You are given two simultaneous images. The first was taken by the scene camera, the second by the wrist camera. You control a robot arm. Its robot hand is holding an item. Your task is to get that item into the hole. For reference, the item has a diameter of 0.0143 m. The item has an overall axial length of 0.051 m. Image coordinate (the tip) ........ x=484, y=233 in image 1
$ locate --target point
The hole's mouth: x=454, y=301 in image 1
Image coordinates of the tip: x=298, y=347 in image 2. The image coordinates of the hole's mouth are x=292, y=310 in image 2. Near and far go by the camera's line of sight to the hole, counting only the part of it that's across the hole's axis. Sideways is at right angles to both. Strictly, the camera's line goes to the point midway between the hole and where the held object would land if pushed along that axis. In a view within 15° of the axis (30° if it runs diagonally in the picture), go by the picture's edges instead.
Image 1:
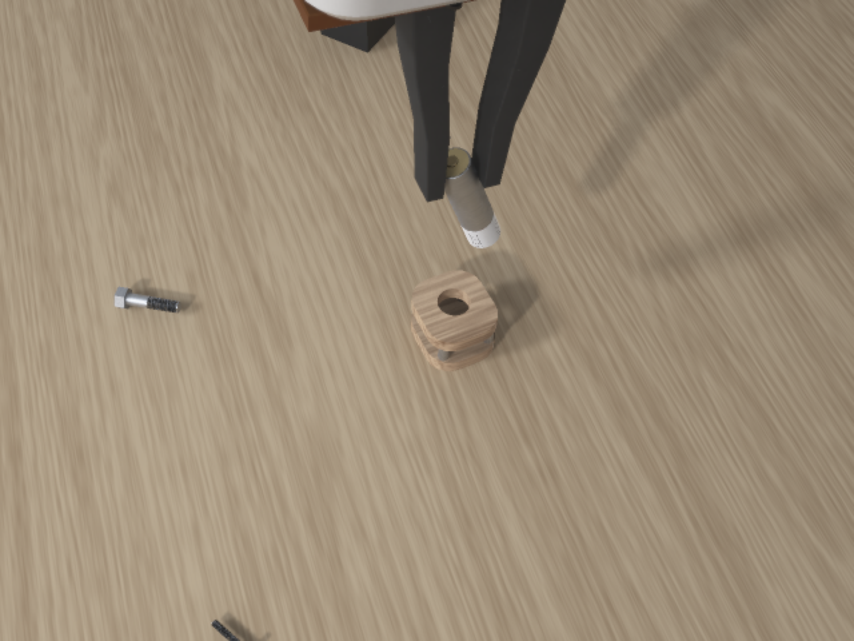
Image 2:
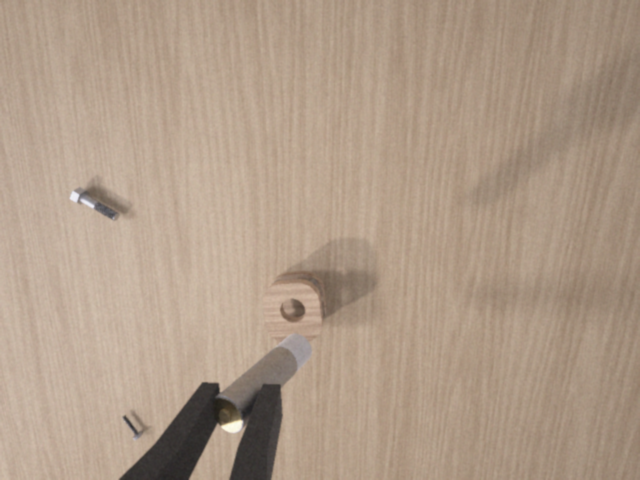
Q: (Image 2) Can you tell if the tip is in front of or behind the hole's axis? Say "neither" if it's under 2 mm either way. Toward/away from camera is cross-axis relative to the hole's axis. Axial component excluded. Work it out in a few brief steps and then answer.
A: Image 2: tip at x=298, y=347, hole at x=292, y=310
Image 1: tip at x=484, y=233, hole at x=454, y=301
Let g be the gap along the axis, d the offset away from image 2's camera, and s the offset to the right in image 2
s ≈ 10.1 mm
In image 2 it looks 13.9 mm out along the axis: 0.45 g + 0.89 d - 0.05 s = 13.9
In image 1 it looks 29.1 mm out along the axis: 0.6 g - 0.8 d + 0.04 s = 29.1
Solving: g = 41.5 mm, d = -4.8 mm
Answer: In front
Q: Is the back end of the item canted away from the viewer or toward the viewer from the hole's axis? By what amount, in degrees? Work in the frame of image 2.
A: 8° away
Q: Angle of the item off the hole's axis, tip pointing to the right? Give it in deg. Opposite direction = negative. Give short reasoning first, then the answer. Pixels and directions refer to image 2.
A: Tip at x=298, y=347
50 mm back along its center line: x=226, y=415
If it were straight, that would be at x=271, y=424
The difference has a component of 45.2 px to the left
At about 2.94 px/mm, that's 45.2 / 2.94 = 15.4 mm
Its back end leans asin(15.4 / 50) = 18° that way, so its tip points to the right
Answer: 18
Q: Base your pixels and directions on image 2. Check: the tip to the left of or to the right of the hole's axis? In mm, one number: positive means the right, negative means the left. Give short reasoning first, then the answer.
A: Tip at x=298, y=347, hole at x=292, y=310
Gap along the axis ≈ 41.7 mm
Pushed straight in, it lands at x=312, y=310
Its miss has a component of 17.6 px to the right
Scale that way ≈ 1.74 px/mm
Offset = 17.6 / 1.74 = 10.1 mm
Answer: 10.1
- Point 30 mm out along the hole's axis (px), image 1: x=457, y=259
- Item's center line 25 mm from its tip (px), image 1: x=469, y=200
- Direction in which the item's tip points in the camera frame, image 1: [0.29, 0.45, 0.84]
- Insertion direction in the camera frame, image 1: [-0.03, 0.58, 0.82]
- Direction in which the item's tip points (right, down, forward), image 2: [0.45, -0.22, 0.87]
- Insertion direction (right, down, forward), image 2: [0.13, -0.23, 0.97]
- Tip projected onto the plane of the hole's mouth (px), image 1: x=477, y=294
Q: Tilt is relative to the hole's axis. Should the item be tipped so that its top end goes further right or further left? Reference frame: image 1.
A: right
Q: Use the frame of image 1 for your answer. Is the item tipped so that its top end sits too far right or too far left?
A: left
